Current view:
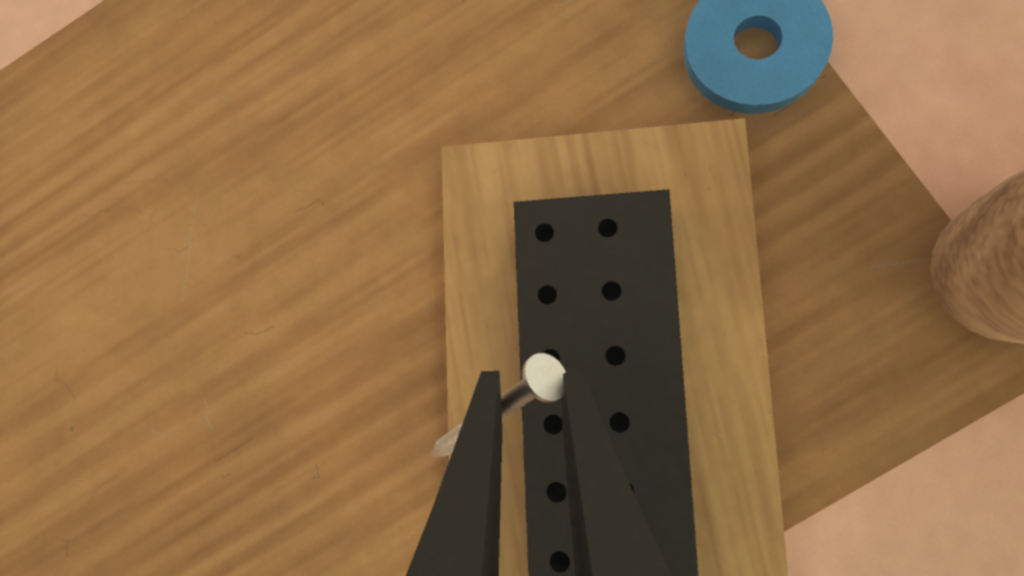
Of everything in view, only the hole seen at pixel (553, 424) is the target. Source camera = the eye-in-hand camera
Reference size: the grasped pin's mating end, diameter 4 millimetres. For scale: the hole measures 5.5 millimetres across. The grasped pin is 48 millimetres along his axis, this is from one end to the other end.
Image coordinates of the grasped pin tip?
(432, 455)

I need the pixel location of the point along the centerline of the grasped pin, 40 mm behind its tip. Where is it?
(523, 392)

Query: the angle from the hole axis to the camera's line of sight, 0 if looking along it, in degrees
6°

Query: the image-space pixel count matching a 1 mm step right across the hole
3.7

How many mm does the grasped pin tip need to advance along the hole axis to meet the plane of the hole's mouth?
Can't tell exactly from nearly end-on: probably 24 to 44 mm. A side view would settle it.

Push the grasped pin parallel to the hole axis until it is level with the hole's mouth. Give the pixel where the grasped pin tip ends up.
(467, 442)

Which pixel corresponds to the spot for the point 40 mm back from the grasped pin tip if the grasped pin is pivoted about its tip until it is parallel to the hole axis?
(367, 477)

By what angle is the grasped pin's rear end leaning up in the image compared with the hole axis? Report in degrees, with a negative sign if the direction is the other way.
21

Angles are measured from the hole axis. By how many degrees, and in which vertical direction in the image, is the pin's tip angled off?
21° down

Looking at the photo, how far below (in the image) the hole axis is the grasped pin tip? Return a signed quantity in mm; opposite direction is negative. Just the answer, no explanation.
5.1

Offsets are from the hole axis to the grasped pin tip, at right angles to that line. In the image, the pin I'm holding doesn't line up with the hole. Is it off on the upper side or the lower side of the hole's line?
lower

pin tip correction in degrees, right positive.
38

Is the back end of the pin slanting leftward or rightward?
It slants rightward.
